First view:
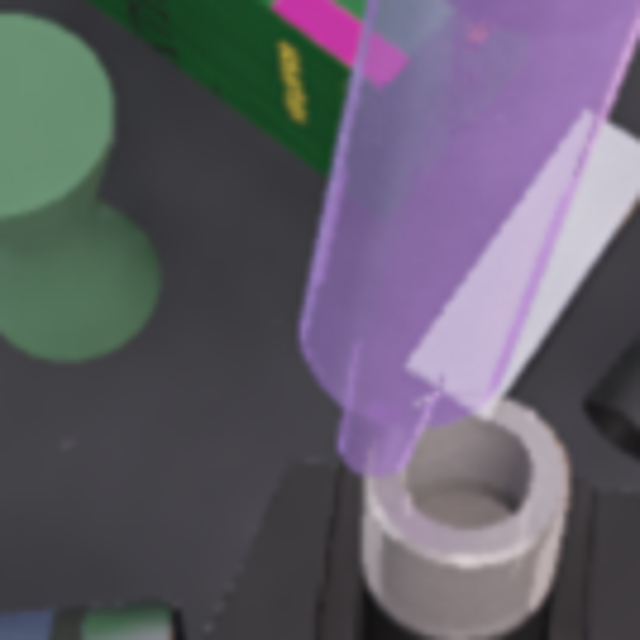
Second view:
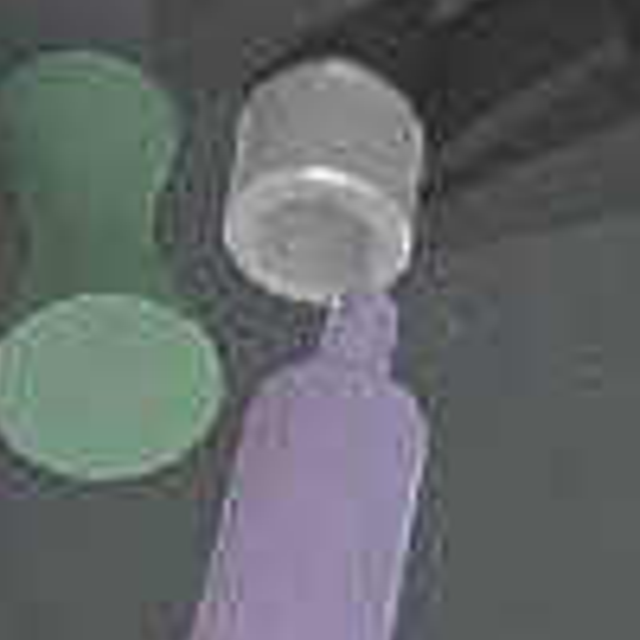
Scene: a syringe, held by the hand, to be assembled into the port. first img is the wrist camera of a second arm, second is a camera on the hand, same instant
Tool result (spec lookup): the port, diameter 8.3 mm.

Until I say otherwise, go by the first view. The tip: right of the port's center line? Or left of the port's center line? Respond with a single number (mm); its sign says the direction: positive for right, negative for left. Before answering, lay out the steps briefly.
Tip at [375, 446], port at [468, 471]
Gap along the axis ≈ 1.4 mm
Pushed straight in, it lands at [374, 458]
Its miss has a component of 93.9 px left
Scale that way ≈ 16.3 px/mm
Offset = 93.9 / 16.3 = 5.8 mm
Answer: -5.8

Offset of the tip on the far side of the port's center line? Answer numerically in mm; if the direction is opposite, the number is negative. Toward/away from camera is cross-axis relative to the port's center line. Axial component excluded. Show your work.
The first view: tip at [375, 446], port at [468, 471]
The second view: tip at [365, 310], port at [317, 242]
Let g be the gap along the axis, d the offset away from the first view's camera, and s the offset to the right in the first view
s ≈ -5.8 mm
In the first view it looks 1.0 mm out along the axis: 0.53 g + 0.85 d + 0.04 s = 1.0
In the second view it looks 3.9 mm across the axis (right is positive): -0.67 d - 0.74 s = 3.9
Solving: g = 1.4 mm, d = 0.6 mm
Answer: 0.6

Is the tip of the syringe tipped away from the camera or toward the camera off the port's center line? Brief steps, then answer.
Tip at [375, 446]
30 mm back along its center line: [468, 131]
If it were straight, that would be at [382, 103]
The difference has a component of 17.9 px toward the camera
At about 15.33 px/mm, that's 17.9 / 15.33 = 1.2 mm
Its rear end leans asin(1.2 / 30) = 2° that way, so its tip points away from the camera
Answer: away

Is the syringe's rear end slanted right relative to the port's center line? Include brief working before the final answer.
Tip at [375, 446]
30 mm back along its center line: [468, 131]
If it were straight, that would be at [382, 103]
The difference has a component of 87.7 px right
At about 21.17 px/mm, that's 87.7 / 21.17 = 4.1 mm
Its rear end leans asin(4.1 / 30) = 8° that way, so its tip points left
Answer: yes

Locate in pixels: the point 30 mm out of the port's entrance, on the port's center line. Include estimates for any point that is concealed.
[500, 141]

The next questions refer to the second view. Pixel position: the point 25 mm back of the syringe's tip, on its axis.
[307, 569]

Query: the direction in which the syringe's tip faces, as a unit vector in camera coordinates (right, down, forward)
[0.12, -0.75, 0.65]

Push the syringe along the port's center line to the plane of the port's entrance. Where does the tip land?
[366, 294]
